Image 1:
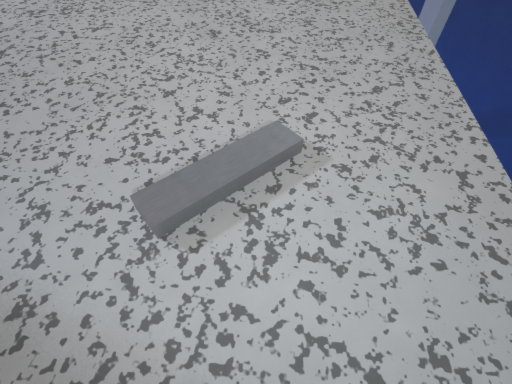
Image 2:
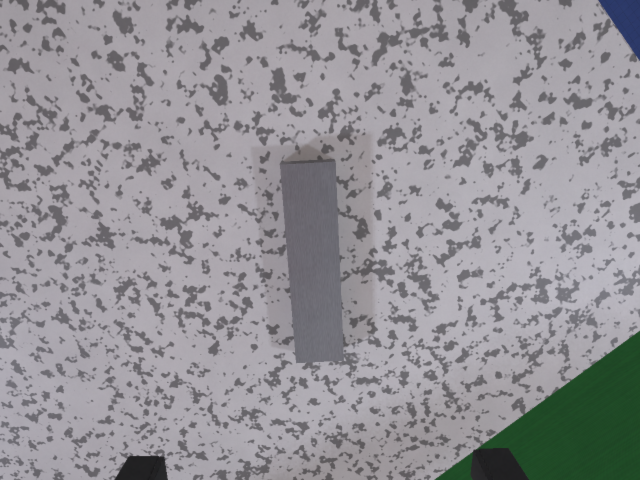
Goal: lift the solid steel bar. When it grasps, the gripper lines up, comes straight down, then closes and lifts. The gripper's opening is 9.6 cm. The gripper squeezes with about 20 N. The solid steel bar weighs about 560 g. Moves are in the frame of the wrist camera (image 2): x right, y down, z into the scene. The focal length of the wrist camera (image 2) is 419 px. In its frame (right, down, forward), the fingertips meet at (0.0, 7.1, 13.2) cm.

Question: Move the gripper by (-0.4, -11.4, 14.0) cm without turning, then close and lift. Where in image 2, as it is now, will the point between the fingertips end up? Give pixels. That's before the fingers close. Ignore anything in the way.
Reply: (313, 172)

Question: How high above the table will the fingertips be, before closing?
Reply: 0.2 cm

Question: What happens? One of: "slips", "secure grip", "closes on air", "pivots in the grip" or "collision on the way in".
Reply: pivots in the grip

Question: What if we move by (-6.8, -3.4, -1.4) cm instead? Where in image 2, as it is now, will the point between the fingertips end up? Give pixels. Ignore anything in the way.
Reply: (79, 369)

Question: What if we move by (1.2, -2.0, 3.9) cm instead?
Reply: (349, 364)
